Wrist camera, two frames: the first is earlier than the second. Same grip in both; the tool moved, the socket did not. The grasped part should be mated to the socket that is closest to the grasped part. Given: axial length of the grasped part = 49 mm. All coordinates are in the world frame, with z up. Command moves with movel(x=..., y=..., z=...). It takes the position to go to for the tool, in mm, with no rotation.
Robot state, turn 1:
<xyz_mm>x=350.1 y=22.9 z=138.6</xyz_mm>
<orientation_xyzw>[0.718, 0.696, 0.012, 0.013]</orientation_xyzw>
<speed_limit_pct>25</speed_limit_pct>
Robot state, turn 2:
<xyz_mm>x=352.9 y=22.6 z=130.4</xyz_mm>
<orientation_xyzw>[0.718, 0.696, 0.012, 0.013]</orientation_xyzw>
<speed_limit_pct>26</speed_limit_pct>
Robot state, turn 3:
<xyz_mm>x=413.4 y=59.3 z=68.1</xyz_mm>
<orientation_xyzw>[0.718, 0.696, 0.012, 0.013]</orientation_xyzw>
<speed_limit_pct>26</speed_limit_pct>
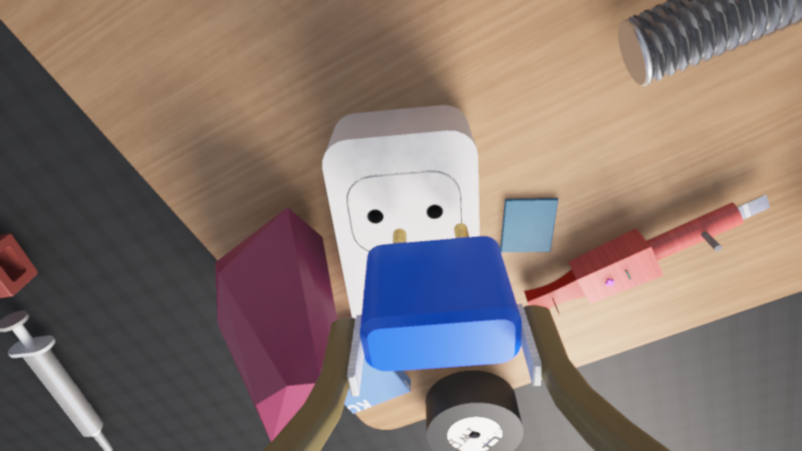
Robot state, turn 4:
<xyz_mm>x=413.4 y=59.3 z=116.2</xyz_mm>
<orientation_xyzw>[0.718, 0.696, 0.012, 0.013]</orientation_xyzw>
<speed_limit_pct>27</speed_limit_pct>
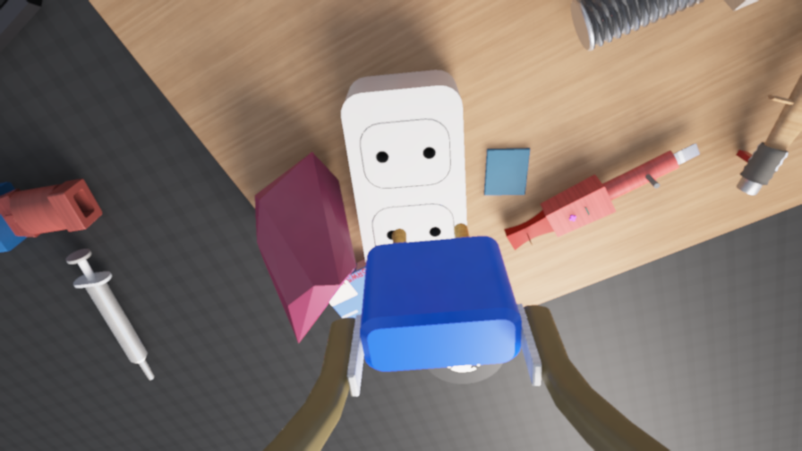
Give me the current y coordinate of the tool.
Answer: 59.3
